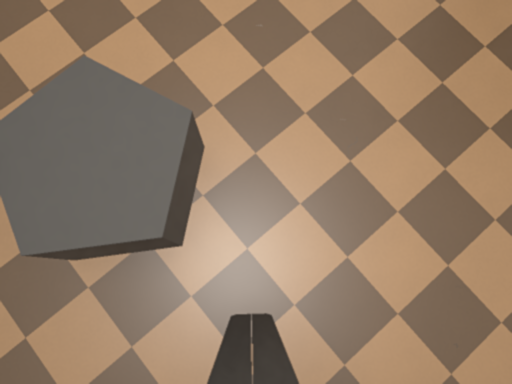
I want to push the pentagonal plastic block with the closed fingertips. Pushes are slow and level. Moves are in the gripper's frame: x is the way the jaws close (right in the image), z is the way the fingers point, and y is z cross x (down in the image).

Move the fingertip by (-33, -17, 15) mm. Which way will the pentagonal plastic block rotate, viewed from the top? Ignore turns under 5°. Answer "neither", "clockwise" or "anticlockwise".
clockwise

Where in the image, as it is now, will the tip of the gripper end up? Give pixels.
(114, 231)

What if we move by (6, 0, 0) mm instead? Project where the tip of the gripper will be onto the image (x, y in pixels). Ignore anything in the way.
(277, 321)
